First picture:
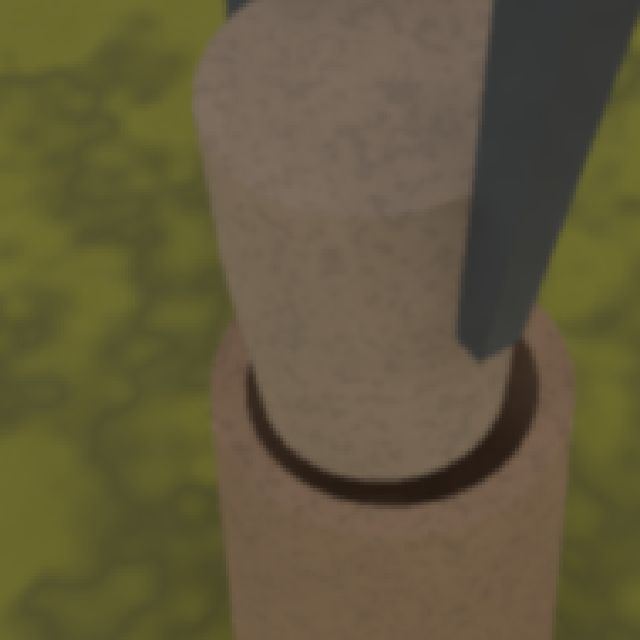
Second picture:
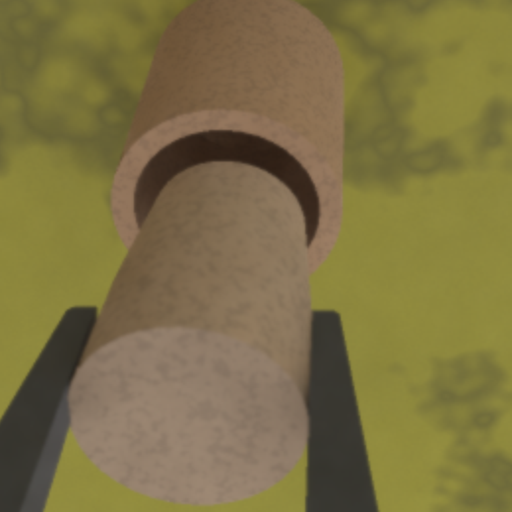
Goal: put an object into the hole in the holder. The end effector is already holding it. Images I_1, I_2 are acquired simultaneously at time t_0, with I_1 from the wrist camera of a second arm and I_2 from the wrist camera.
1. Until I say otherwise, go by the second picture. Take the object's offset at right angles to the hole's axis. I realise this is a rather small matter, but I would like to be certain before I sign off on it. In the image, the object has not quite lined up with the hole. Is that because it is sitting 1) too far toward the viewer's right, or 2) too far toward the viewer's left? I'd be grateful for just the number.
1
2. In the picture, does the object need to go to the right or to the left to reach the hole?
It needs to go to the left.
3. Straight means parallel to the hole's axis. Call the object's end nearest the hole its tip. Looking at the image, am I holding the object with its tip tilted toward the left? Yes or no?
No
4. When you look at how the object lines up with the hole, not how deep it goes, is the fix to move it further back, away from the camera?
No
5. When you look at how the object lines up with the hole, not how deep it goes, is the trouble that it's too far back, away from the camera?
Yes
